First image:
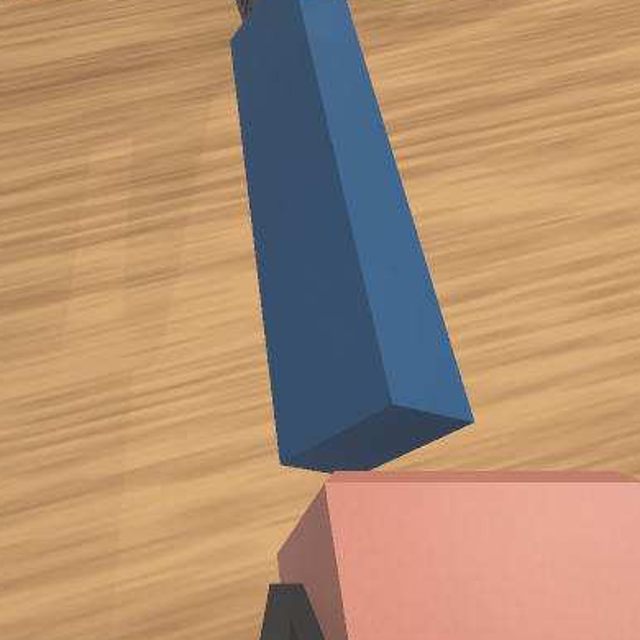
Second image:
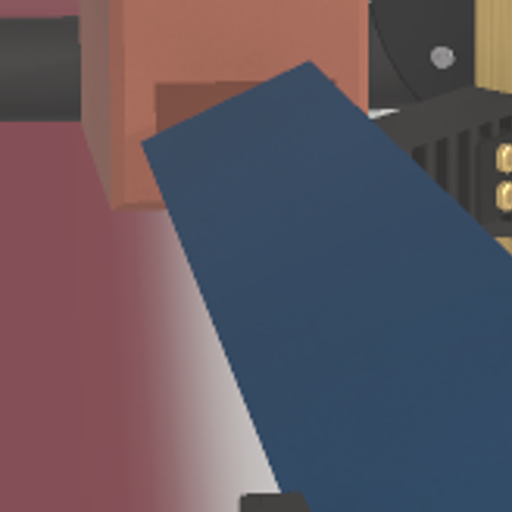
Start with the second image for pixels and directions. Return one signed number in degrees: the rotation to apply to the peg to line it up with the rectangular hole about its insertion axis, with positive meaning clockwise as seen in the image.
26
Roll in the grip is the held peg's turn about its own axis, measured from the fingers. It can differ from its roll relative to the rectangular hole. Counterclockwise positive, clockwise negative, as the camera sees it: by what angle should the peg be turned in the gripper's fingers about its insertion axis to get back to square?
-26°
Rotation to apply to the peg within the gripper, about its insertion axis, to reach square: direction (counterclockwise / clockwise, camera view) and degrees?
clockwise, 26°
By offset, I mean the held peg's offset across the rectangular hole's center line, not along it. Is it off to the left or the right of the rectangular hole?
left
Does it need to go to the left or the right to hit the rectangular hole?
right
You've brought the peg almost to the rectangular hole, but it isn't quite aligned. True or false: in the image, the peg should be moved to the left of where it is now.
False
